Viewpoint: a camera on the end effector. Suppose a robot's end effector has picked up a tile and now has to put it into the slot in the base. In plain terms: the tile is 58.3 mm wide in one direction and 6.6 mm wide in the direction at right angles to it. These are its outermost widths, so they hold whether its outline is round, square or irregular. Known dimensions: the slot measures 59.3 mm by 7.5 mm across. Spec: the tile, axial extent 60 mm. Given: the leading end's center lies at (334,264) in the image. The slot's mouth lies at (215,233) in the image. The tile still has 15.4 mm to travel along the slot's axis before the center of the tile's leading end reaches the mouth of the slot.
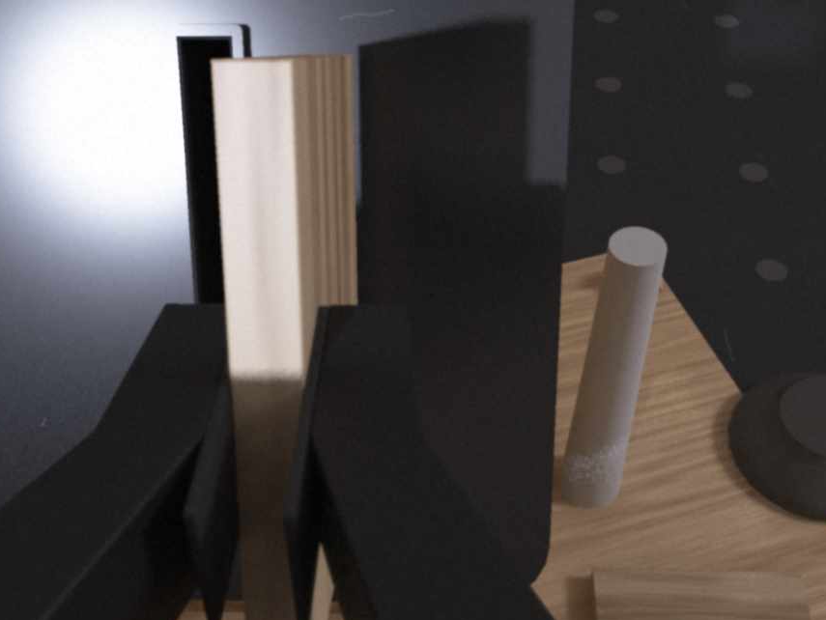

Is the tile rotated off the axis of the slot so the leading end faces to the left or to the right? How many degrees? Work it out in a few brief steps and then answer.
Leading end at (334,264)
50 mm back along its center line: (284,368)
If it were straight, that would be at (281,368)
The difference has a component of 3.4 px to the right
At about 10.13 px/mm, that's 3.4 / 10.13 = 0.3 mm
Its rear end leans asin(0.3 / 50) = 0° that way
Answer: 0°
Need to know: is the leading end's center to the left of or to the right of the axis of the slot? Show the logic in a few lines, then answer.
Leading end at (334,264), slot at (215,233)
Gap along the axis ≈ 15.4 mm
Pushed straight in, it lands at (344,244)
Its miss has a component of 127.8 px to the right
Scale that way ≈ 6.22 px/mm
Offset = 127.8 / 6.22 = 20.5 mm
Answer: right
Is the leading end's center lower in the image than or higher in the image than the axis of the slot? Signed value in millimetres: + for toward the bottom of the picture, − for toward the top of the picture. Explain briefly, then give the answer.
Leading end at (334,264), slot at (215,233)
Gap along the axis ≈ 15.4 mm
Pushed straight in, it lands at (344,244)
Its miss has a component of 9.8 px toward the bottom of the picture
Scale that way ≈ 6.2 px/mm
Offset = 9.8 / 6.2 = 1.6 mm
Answer: 1.6
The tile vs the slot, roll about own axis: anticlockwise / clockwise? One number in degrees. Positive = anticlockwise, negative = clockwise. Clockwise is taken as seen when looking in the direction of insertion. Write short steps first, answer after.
Across its leading end, its midline runs from (311,264) to (356,264)
Matched to the slot, that would run from (311,264) to (356,264)
So it's rolled about 0°
Answer: 0
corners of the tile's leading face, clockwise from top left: (304,54), (352,54), (360,450), (317,449)
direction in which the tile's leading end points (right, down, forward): [0.02, -0.30, 0.95]
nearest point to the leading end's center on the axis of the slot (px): (193,252)
